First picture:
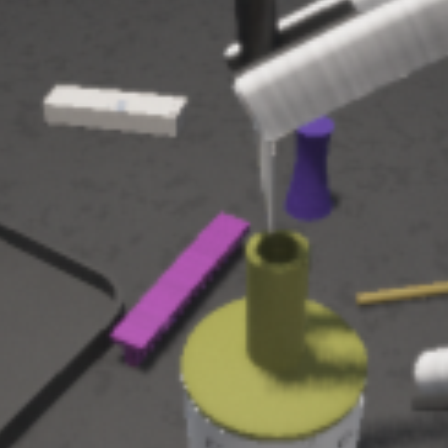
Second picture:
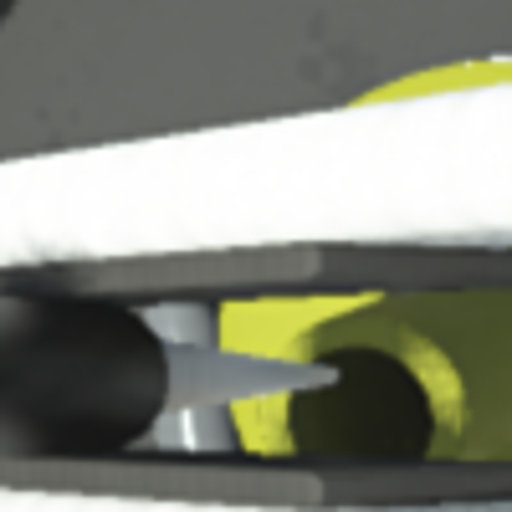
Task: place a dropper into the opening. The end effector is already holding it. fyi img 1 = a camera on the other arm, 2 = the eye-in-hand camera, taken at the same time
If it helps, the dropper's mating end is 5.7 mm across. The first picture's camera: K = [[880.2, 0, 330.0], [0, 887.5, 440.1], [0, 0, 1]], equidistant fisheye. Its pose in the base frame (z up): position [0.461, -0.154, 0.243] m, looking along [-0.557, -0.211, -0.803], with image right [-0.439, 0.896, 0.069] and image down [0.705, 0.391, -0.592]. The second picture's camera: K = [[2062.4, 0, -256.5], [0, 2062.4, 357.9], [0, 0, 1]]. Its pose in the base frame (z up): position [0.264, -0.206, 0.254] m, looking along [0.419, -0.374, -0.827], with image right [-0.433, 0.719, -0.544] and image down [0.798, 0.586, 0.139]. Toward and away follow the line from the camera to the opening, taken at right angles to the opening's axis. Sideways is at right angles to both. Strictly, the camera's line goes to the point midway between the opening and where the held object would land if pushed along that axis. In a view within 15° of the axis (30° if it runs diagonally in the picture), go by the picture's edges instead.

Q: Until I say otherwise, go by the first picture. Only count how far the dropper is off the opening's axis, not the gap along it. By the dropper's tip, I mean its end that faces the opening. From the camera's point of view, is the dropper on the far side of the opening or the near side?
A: The far side

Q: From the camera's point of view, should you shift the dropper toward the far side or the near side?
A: The near side

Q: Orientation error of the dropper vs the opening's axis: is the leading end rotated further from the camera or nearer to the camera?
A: nearer

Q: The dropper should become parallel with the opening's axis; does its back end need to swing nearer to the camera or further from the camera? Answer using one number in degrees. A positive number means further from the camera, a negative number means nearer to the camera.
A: -7.5
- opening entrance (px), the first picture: (278, 248)
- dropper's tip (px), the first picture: (271, 231)
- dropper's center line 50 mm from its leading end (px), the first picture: (258, 43)
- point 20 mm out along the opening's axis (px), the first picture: (281, 184)
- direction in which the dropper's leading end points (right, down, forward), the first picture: [0.02, 0.69, 0.72]
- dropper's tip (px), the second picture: (330, 375)
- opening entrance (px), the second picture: (359, 418)
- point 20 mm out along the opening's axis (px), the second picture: (272, 466)
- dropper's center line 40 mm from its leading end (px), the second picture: (81, 377)
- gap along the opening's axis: 2.4 mm
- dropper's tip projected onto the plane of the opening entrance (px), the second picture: (340, 371)
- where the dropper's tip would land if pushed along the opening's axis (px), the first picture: (271, 239)
